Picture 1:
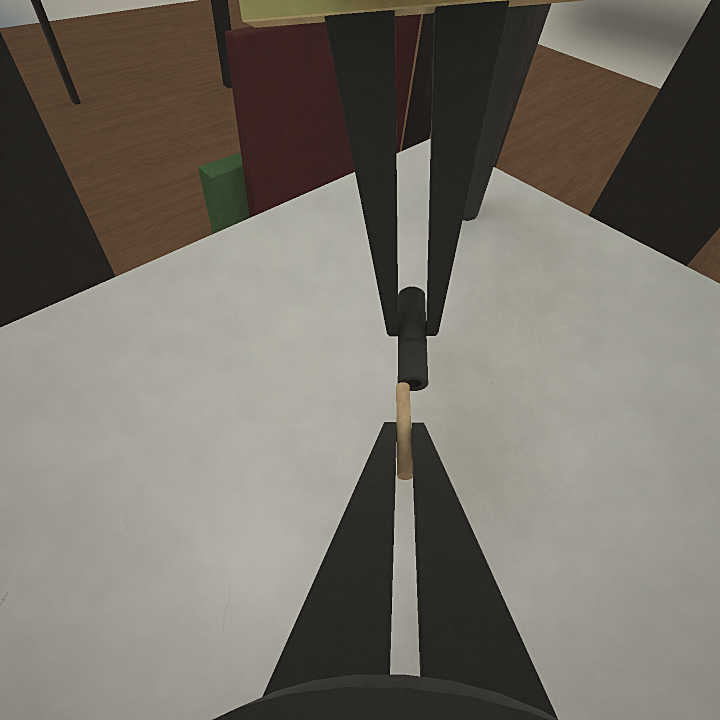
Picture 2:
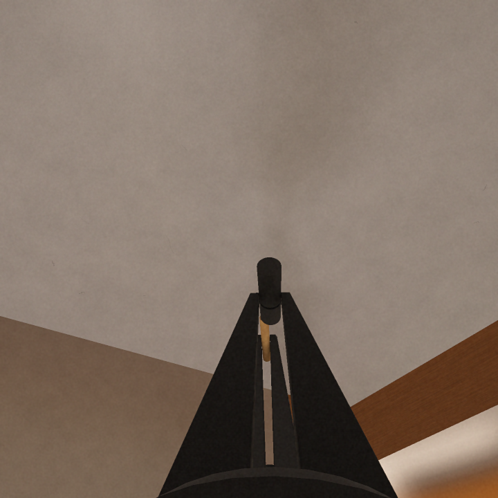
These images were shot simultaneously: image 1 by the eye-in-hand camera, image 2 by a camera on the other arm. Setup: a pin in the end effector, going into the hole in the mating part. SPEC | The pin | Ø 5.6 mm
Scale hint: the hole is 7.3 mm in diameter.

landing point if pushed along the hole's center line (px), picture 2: (263, 316)
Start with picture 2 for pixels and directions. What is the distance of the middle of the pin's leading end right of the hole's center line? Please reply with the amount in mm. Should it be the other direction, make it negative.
-4.2
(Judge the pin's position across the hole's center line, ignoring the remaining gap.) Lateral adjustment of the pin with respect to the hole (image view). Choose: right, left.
Right
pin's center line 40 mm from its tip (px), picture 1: (405, 473)
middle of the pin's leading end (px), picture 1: (402, 386)
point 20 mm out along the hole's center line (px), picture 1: (413, 429)
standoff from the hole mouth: 1.0 mm
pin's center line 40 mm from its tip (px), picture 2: (266, 357)
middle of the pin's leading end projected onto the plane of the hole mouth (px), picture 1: (402, 384)
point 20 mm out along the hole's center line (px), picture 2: (271, 332)
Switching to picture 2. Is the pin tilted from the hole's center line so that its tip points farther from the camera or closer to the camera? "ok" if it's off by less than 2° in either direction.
farther
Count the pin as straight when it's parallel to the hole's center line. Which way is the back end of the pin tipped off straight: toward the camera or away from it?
The back end is tipped toward the camera.
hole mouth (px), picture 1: (413, 384)
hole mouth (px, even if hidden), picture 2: (270, 316)
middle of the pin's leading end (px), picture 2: (263, 317)
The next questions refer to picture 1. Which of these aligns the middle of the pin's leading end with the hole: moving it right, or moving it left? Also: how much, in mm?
right, 4.2 mm
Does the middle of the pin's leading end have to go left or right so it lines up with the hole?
right
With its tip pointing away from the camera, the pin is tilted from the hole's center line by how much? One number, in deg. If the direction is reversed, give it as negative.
12
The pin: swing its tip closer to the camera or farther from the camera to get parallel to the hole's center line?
closer
